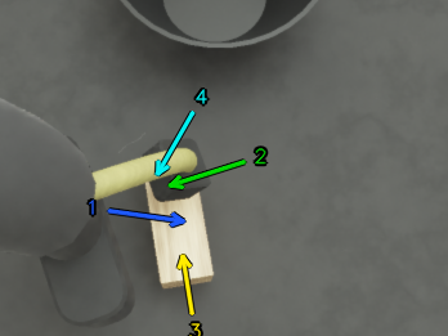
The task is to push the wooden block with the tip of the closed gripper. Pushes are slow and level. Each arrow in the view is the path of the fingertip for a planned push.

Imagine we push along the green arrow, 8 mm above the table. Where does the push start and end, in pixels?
From (243, 162) to (170, 185)

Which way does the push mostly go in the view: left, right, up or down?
left

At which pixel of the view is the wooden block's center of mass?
(177, 221)

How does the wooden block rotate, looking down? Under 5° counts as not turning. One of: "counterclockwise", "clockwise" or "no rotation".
counterclockwise
